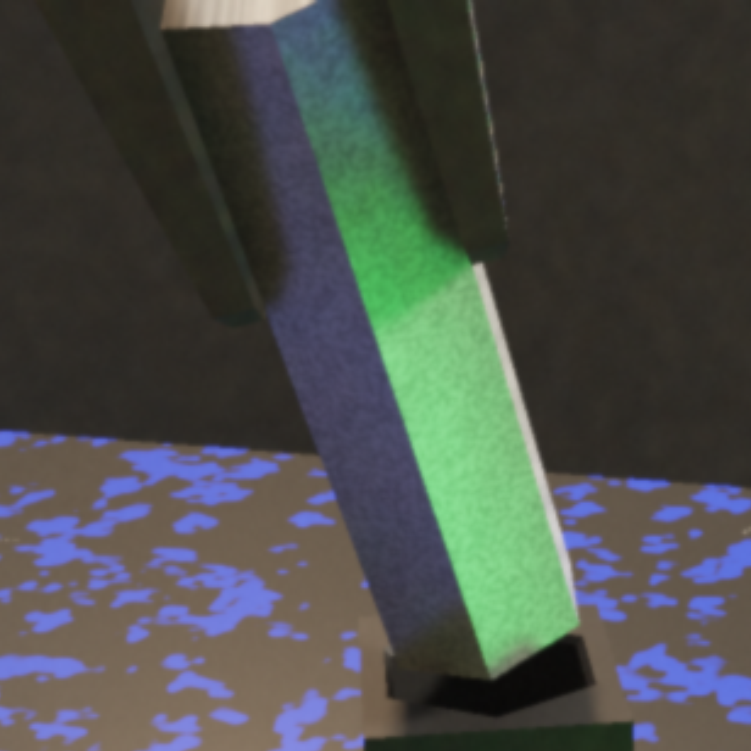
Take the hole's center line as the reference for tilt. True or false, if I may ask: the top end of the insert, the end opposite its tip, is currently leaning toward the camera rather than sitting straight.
True
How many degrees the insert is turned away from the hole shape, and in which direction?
3° clockwise
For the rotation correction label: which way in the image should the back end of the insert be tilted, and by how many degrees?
Right, 13°
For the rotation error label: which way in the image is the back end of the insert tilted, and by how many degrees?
Left, 13°
